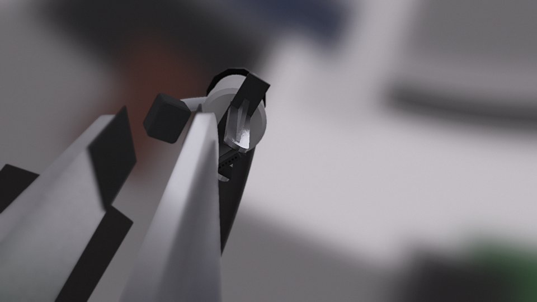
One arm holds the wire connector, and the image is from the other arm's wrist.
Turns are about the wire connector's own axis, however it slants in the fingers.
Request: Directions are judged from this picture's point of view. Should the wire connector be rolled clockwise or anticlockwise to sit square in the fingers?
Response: Anticlockwise

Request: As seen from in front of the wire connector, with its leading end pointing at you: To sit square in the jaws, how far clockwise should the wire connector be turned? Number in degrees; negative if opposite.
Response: -28

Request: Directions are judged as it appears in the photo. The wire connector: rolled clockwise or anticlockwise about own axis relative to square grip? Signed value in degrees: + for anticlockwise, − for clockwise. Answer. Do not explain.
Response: -28

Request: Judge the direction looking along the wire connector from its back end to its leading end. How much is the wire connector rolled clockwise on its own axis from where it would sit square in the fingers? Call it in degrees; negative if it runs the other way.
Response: -28
